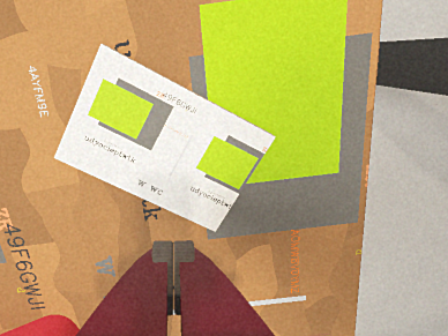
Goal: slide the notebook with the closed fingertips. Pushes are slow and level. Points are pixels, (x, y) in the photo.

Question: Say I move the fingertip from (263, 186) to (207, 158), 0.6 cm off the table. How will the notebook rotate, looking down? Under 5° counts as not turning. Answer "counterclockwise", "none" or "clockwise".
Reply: none
